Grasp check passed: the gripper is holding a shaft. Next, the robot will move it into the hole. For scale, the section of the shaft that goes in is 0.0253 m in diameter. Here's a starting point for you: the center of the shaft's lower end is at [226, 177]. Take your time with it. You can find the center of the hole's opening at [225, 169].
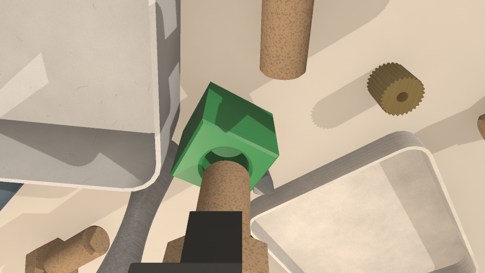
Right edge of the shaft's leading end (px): [246, 178]
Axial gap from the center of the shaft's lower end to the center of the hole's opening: 7.0 mm
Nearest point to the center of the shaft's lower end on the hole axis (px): [224, 177]
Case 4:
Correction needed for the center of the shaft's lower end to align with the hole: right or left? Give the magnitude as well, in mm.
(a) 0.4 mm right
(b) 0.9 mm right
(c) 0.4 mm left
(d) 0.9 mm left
d
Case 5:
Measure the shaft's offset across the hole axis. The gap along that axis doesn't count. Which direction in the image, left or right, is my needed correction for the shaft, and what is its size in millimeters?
Left, 0.9 mm
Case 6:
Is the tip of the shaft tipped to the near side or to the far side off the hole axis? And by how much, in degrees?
Far side, 1°
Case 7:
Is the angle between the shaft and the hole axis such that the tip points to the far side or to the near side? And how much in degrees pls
Far side, 1°
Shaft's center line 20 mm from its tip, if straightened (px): [224, 204]
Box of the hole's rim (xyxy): [201, 149, 249, 186]
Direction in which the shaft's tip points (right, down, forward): [0.02, -0.53, 0.85]
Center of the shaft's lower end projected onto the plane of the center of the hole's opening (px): [227, 169]
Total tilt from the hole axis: 2°
